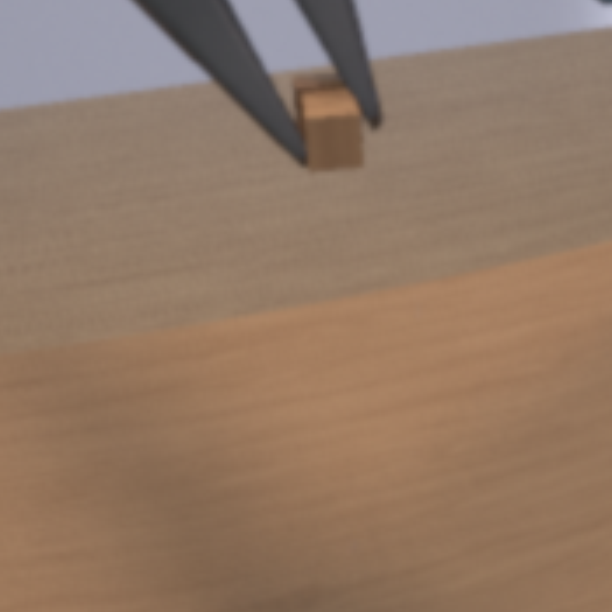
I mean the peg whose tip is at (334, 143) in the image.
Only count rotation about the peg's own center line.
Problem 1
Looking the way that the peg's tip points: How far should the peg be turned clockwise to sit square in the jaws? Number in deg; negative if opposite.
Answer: 25

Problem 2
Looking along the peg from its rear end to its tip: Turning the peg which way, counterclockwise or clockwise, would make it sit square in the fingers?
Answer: clockwise

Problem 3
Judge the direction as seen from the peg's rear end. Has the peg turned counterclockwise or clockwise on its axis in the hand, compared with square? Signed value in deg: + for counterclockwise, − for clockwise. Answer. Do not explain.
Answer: 25

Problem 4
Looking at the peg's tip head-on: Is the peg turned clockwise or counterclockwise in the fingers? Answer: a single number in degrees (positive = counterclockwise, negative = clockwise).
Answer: -25
